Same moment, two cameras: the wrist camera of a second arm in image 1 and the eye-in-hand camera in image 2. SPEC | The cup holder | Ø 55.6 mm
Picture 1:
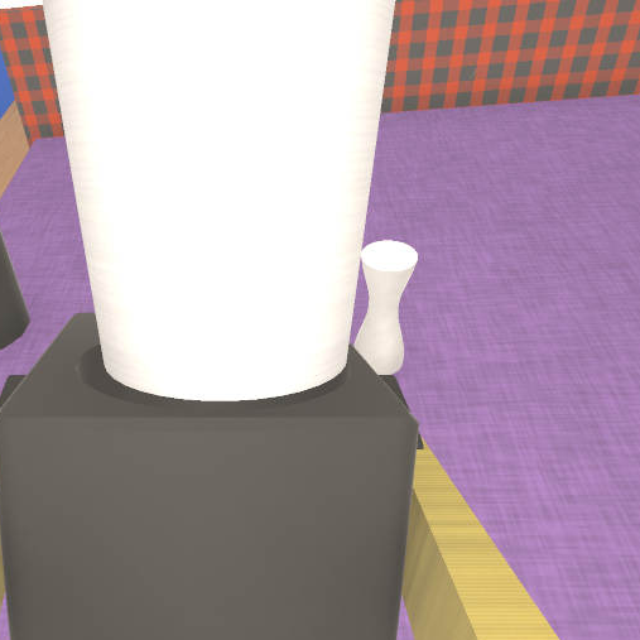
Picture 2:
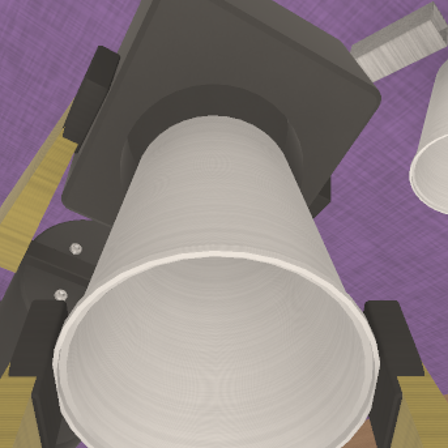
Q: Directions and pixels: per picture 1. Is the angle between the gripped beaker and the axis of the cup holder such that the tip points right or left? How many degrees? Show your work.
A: Tip at [224, 354]
50 mm back along its center line: [219, 86]
If it were straight, that would be at [228, 87]
The difference has a component of 8.7 px left
At about 5.63 px/mm, that's 8.7 / 5.63 = 1.5 mm
Its rear end leans asin(1.5 / 50) = 2° that way, so its tip points right
So: right, 2°
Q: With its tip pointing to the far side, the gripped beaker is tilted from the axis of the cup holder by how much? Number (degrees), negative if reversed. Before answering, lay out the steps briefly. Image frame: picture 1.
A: If it were straight, the gripped beaker would be seen about 73° from end-on
It's seen about 71° from end-on
Its rear end leans 73 - 71 = 2° to the near side, so its tip points to the far side
So: 2
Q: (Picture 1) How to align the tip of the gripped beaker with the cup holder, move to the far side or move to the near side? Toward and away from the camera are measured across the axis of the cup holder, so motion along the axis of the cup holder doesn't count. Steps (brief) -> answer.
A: Picture 1: tip at [224, 354], cup holder at [212, 360]
Picture 2: tip at [213, 190], cup holder at [212, 174]
Let g be the gap along the axis, d the offset away from picture 1's camera, and s the offset to the right in picture 1
s ≈ 2.4 mm
In picture 1 it looks 1.2 mm out along the axis: 0.95 g + 0.3 d = 1.2
In picture 2 it looks 4.9 mm out along the axis: 0.44 g - 0.72 d + 0.54 s = 4.9
Solving: g = 2.4 mm, d = -3.5 mm
So: far side
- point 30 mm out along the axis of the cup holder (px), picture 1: [213, 212]
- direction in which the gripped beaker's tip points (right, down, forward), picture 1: [0.03, 0.95, 0.30]
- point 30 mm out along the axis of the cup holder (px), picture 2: [217, 224]
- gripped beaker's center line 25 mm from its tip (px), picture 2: [214, 233]
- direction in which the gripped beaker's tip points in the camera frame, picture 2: [-0.01, -0.57, 0.82]
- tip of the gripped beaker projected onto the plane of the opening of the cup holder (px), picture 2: [213, 187]
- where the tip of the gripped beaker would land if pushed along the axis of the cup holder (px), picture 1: [224, 365]
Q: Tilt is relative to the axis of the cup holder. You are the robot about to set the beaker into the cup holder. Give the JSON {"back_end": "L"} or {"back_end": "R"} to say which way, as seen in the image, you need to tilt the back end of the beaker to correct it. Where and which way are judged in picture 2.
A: {"back_end": "R"}
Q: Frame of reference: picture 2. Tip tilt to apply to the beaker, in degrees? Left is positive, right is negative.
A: +2°
